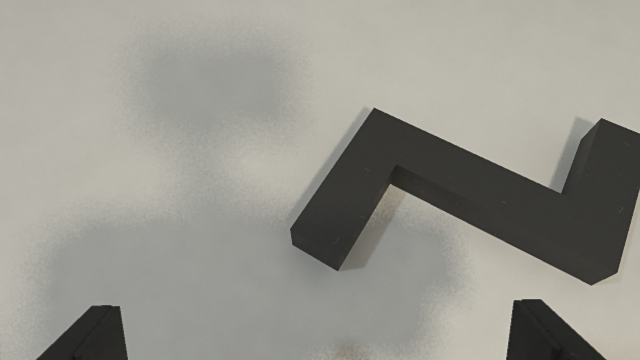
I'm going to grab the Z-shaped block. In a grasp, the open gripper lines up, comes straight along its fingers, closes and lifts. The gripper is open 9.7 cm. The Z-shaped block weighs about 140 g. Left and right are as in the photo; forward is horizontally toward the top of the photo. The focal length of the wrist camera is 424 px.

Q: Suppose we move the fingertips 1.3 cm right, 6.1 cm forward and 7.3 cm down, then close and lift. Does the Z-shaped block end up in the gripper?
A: No.

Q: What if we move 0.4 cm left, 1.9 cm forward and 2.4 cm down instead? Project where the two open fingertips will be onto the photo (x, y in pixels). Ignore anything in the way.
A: (157, 289) and (456, 285)

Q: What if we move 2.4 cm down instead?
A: (157, 351) and (477, 346)

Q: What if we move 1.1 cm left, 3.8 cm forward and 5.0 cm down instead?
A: (170, 258) and (412, 254)

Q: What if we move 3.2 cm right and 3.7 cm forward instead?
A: (263, 204) and (589, 200)

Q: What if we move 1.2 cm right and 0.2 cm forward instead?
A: (174, 329) and (553, 323)

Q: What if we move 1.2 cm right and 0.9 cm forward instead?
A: (180, 302) and (548, 297)

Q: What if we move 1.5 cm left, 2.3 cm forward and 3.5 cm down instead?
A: (135, 285) and (411, 281)

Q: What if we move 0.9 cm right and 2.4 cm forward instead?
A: (178, 247) and (522, 242)
